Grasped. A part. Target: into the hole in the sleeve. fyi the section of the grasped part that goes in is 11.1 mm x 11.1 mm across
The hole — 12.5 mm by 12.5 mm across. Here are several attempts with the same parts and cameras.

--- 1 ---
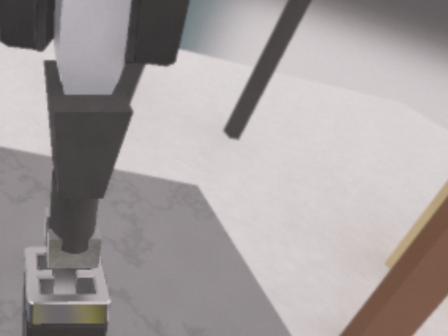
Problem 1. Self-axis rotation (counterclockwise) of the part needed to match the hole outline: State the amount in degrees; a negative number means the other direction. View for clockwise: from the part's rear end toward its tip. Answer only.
0
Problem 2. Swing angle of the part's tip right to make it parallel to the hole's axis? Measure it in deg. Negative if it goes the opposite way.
0
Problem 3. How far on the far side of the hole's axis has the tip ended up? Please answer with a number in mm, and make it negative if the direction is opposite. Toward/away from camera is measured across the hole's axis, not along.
-0.4
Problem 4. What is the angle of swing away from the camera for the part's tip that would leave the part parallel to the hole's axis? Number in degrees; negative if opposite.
0

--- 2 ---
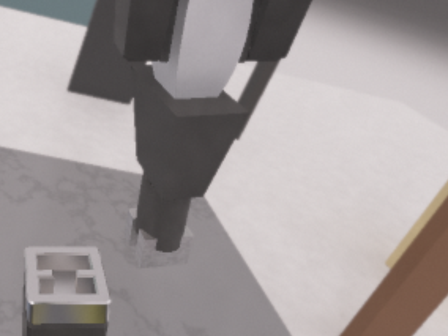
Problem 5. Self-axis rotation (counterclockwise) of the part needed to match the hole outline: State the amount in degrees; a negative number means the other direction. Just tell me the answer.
-7
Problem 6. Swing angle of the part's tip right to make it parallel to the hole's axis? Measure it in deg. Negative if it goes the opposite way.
0
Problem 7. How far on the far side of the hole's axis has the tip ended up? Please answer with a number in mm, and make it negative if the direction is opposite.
+7.3
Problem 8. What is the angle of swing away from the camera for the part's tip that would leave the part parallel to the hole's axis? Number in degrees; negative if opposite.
0

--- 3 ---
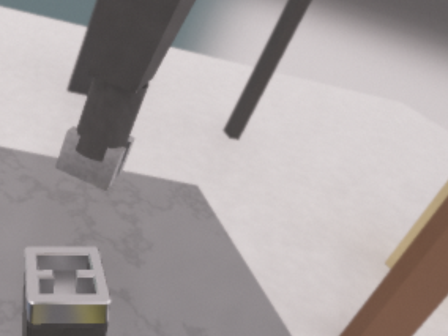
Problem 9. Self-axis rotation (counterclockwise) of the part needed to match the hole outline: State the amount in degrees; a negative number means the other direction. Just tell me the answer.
+29
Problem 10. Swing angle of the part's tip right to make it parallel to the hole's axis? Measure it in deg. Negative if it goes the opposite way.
+13
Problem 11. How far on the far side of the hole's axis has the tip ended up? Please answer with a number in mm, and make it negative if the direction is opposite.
-2.2
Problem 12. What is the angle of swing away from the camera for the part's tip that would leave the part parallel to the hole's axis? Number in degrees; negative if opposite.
+8

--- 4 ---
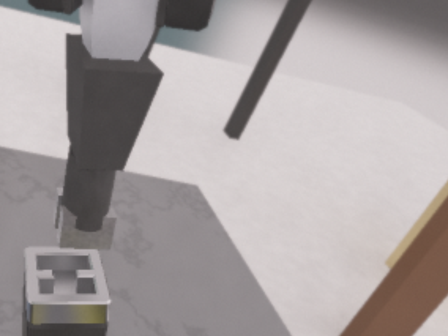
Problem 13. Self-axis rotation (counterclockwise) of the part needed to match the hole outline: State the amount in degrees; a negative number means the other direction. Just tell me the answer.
-1
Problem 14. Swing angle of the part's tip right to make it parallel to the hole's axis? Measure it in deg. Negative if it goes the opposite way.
+3
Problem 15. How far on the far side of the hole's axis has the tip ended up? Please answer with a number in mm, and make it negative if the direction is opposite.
-0.8
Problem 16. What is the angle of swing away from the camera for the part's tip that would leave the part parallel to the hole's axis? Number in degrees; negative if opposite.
+5

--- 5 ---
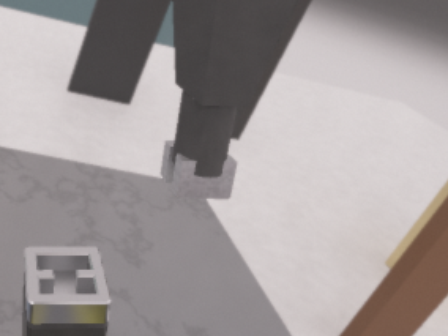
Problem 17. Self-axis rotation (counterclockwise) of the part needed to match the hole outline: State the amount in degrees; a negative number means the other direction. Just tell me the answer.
-1
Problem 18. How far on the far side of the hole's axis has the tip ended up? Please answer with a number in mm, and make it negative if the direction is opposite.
+7.5
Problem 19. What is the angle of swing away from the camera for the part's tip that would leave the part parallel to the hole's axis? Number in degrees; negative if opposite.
+9

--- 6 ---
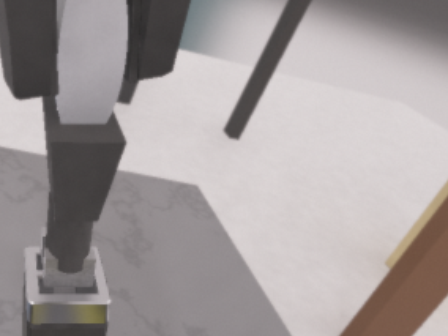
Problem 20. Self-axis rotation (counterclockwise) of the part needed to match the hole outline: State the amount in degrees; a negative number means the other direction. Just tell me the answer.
0
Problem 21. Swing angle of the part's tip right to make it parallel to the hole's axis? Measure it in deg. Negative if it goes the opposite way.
0
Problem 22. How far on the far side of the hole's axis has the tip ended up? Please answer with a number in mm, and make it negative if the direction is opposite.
+0.5
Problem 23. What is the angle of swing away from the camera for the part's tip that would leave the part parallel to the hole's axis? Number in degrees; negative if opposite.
0

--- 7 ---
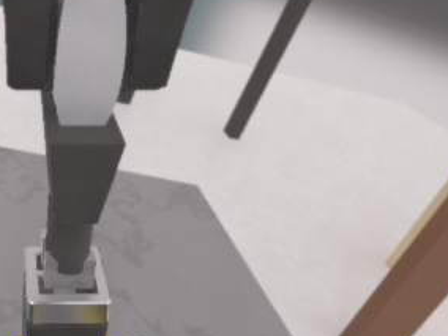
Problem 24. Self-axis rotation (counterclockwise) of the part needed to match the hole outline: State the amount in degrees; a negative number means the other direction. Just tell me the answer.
0
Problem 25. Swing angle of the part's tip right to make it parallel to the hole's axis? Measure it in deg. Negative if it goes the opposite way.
0
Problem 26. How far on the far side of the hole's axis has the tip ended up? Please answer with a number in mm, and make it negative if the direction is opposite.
0.0
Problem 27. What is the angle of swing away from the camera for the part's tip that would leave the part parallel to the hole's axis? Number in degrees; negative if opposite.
0

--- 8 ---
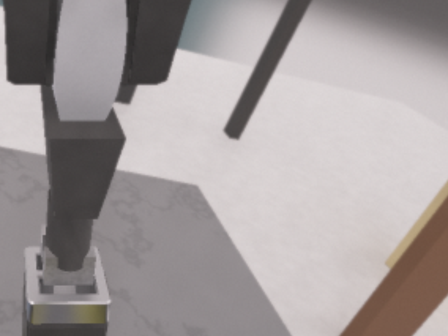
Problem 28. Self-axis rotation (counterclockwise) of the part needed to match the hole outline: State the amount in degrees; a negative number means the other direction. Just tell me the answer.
0
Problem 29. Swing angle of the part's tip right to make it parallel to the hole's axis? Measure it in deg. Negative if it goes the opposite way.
0
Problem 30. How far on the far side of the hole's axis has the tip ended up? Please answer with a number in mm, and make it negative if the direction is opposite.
+0.1
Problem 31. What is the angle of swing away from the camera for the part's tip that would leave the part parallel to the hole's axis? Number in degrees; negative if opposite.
0
